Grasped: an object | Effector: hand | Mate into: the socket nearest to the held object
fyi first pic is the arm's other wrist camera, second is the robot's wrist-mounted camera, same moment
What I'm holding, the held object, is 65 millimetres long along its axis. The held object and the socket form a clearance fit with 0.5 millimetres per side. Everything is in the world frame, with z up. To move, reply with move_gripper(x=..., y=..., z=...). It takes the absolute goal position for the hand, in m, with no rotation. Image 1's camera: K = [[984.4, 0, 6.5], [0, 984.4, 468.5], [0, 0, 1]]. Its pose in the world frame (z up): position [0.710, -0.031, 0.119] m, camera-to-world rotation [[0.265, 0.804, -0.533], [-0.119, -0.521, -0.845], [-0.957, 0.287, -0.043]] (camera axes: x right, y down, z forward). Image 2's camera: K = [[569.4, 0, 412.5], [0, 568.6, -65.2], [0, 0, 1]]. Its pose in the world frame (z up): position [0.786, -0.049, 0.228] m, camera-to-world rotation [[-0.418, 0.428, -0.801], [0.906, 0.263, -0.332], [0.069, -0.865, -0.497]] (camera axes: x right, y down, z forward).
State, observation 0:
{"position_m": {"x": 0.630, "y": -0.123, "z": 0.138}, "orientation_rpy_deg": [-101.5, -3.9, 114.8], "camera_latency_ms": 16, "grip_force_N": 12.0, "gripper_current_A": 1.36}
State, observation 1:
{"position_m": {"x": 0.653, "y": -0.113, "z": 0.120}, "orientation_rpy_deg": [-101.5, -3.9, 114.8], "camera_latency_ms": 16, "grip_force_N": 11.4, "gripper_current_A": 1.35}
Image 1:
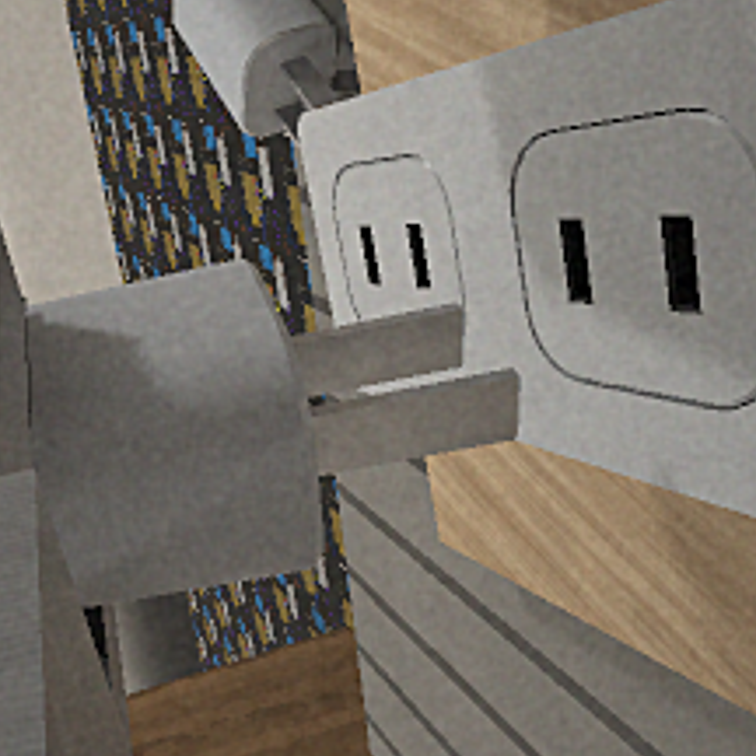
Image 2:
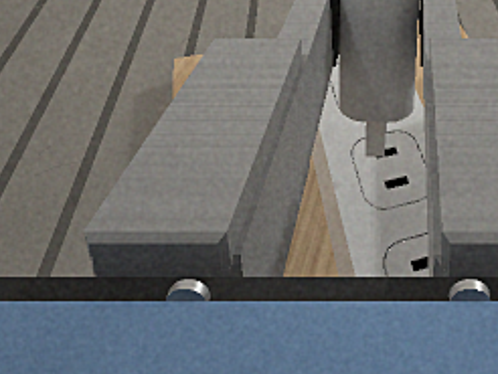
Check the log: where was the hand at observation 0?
{"x": 0.630, "y": -0.123, "z": 0.138}
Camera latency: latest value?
16 ms
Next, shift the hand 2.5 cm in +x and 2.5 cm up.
move_gripper(x=0.678, y=-0.113, z=0.145)
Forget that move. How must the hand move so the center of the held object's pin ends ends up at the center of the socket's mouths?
move_gripper(x=0.650, y=-0.108, z=0.107)
